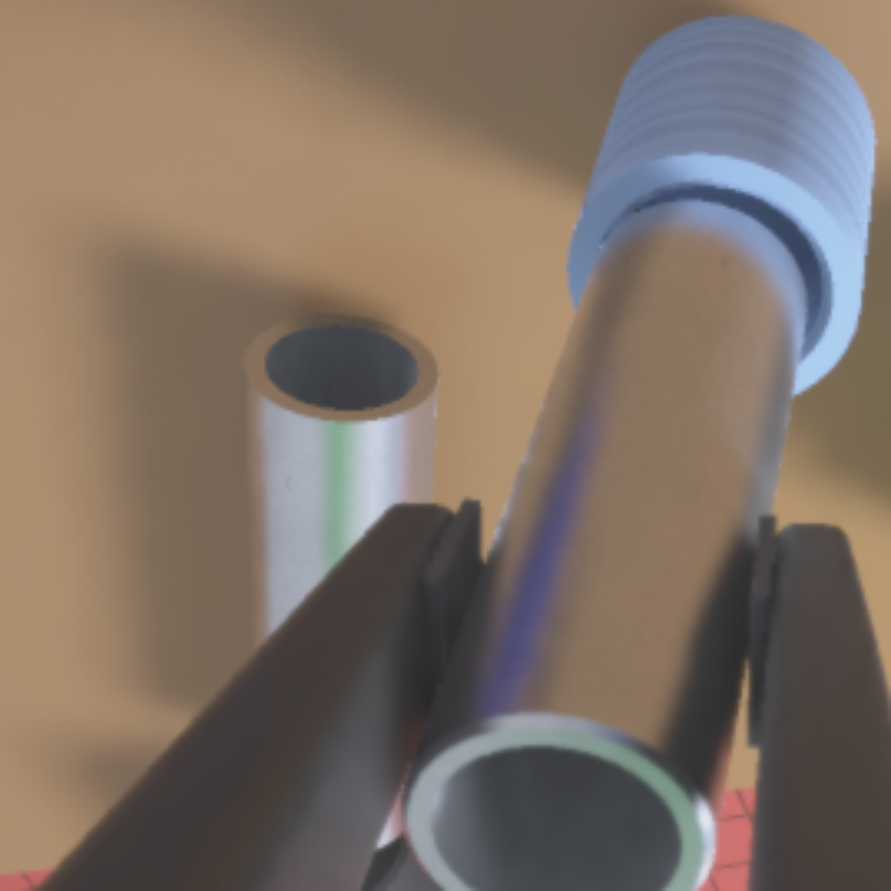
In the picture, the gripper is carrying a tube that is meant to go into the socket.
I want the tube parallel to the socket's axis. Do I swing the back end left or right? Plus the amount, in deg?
Right, 1°
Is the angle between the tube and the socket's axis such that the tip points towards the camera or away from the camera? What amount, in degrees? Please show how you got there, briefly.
If it were straight, the tube would be seen about 32° from end-on
It's seen about 30° from end-on
Its back end leans 32 - 30 = 2° towards the camera, so its tip points away from the camera
=> Away, 2°
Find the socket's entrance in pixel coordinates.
[714, 288]
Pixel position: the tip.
[699, 299]
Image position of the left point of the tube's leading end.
[592, 272]
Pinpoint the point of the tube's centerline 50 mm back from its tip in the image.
[611, 633]
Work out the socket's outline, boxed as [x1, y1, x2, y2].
[606, 191, 822, 378]
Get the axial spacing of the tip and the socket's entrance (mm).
2.9 mm
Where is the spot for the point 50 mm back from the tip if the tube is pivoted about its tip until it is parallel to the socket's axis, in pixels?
[621, 656]
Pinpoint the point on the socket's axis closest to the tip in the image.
[711, 304]
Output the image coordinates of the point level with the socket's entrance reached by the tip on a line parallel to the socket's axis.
[703, 283]
